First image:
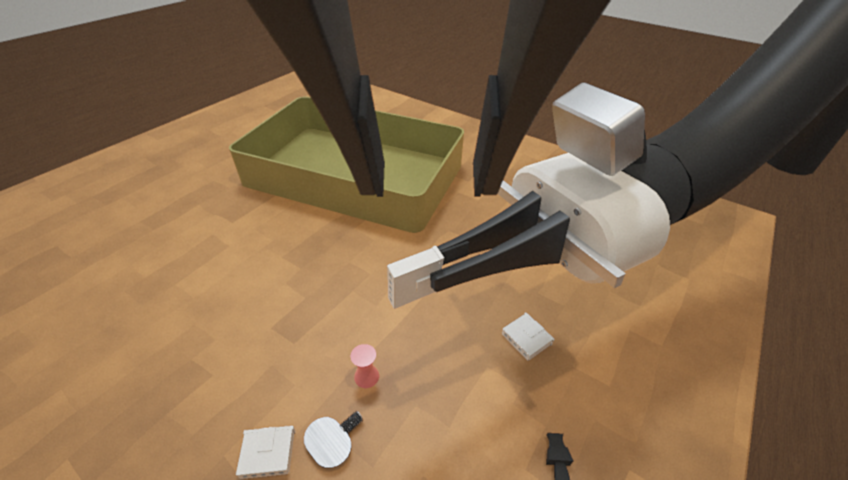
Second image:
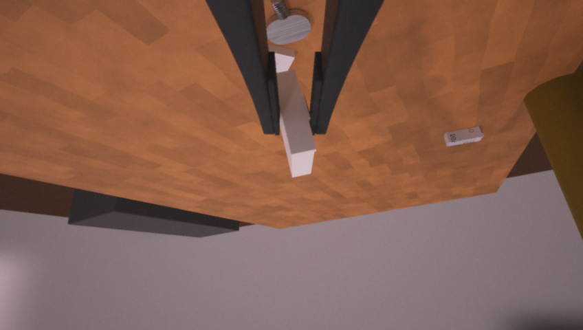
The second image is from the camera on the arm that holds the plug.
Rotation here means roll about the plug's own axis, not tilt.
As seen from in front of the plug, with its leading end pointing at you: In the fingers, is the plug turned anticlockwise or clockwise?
Clockwise
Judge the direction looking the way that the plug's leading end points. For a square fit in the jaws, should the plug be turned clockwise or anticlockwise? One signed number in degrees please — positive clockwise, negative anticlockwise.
13
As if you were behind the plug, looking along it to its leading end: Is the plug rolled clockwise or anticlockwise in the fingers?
Anticlockwise
